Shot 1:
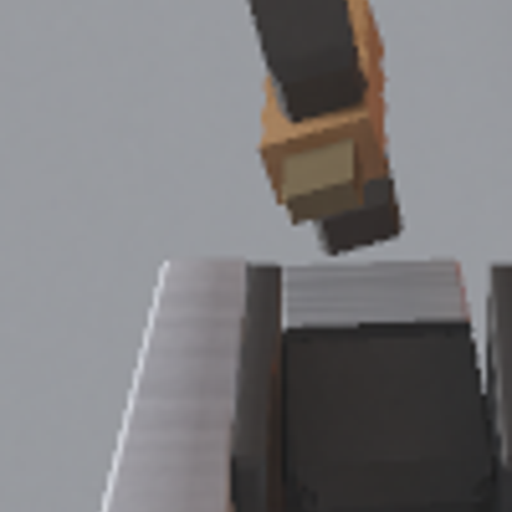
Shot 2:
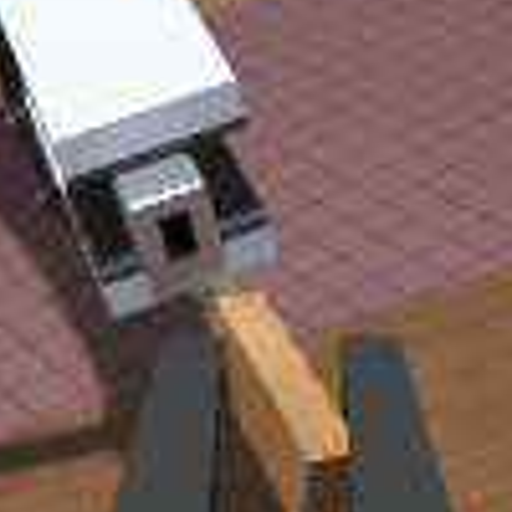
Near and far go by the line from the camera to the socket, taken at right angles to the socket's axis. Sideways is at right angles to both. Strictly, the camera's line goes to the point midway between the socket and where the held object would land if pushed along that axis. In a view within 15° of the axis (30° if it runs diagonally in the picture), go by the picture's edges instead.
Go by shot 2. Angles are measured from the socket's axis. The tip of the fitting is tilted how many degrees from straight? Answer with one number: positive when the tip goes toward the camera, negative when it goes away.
+4°
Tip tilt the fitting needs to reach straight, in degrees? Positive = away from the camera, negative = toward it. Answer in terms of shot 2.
+4°
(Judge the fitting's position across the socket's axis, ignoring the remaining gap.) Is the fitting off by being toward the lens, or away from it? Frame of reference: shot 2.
Toward the lens, 2.4 mm.
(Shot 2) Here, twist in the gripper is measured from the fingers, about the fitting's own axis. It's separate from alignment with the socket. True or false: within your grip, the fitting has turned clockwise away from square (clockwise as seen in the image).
True
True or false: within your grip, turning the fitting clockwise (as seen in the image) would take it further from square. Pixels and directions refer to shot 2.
True
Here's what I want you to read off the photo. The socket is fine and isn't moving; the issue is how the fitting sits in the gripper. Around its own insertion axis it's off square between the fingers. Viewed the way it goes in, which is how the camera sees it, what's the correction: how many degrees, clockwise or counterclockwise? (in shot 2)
6 degrees counterclockwise
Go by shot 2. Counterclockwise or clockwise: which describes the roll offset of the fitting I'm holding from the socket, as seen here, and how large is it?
Clockwise, 17°.
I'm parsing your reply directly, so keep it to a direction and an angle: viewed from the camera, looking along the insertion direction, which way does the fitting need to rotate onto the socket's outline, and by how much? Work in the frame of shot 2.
counterclockwise 17°
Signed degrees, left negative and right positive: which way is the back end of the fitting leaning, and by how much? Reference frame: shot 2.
+2°
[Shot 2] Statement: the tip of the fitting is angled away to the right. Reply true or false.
false
